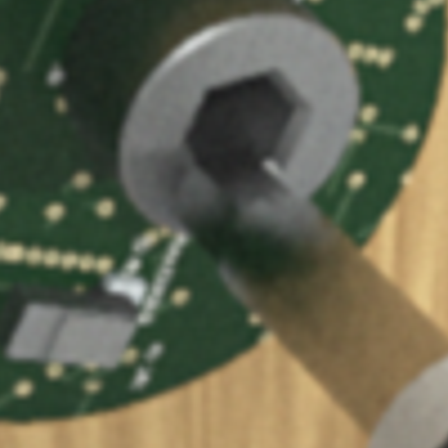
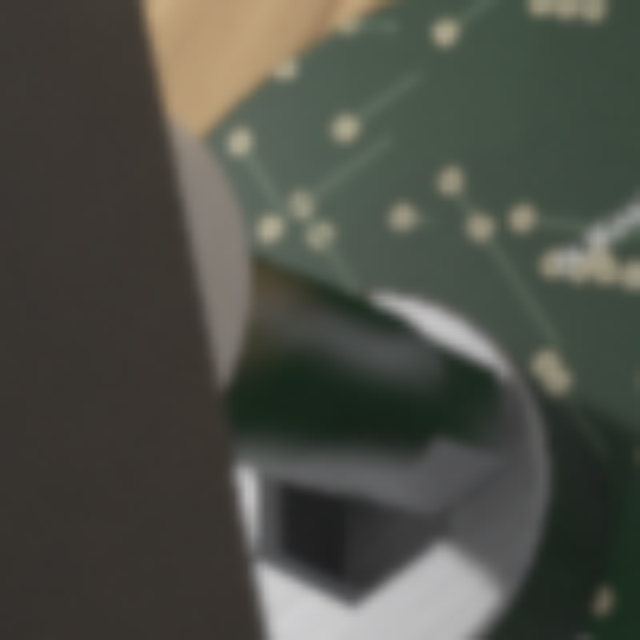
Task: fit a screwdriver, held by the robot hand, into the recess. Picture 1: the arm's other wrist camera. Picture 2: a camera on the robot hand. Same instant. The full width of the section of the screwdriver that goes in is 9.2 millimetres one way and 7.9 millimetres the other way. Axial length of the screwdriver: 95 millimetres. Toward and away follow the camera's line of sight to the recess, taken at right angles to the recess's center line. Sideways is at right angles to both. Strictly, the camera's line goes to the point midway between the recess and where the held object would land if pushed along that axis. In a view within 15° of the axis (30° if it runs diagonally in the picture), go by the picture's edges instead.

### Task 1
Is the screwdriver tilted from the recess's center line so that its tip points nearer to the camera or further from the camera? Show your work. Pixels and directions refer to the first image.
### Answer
If it were straight, the screwdriver would be seen about 43° from end-on
It's seen about 36° from end-on
Its rear end leans 43 - 36 = 7° nearer to the camera, so its tip points further from the camera
Answer: further

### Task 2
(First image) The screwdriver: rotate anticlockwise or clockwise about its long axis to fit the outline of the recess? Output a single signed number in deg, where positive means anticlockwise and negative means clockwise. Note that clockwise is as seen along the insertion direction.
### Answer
1

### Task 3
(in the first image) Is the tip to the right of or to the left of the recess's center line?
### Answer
left

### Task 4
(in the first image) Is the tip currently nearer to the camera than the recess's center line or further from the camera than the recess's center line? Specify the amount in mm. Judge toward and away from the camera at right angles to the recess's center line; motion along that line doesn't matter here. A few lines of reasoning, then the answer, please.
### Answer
The first image: tip at (219, 192), recess at (244, 132)
The second image: tip at (433, 424), recess at (351, 489)
Let g be the gap along the axis, d the offset away from the first image's camera, and s the offset to the right in the first image
s ≈ -4.6 mm
In the first image it looks 2.4 mm out along the axis: 0.67 g + 0.74 d + 0.01 s = 2.4
In the second image it looks -5.0 mm across the axis (down is positive): -0.81 d + 0.59 s = -5.0
Solving: g = 0.5 mm, d = 2.8 mm
Answer: further, 2.8 mm

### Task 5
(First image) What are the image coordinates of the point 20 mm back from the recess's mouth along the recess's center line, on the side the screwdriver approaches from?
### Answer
(363, 271)

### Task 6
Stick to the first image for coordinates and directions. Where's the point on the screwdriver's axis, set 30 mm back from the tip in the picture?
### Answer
(394, 371)

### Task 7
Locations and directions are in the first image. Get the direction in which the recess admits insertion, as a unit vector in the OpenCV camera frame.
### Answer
[-0.55, -0.57, 0.60]

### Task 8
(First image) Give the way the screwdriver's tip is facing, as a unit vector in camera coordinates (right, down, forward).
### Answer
[-0.55, -0.47, 0.69]

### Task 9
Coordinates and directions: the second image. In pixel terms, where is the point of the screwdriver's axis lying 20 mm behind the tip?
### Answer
(273, 369)

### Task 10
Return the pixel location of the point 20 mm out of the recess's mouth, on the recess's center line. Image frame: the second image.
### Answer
(205, 386)

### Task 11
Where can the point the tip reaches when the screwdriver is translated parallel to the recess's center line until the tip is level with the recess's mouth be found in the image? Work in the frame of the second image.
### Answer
(437, 427)

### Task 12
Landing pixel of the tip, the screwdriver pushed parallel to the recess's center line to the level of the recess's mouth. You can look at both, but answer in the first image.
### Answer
(216, 188)

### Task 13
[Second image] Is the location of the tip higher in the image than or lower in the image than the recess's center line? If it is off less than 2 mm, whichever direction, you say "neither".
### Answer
higher

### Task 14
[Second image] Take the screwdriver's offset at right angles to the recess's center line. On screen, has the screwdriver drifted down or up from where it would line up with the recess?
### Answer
Up
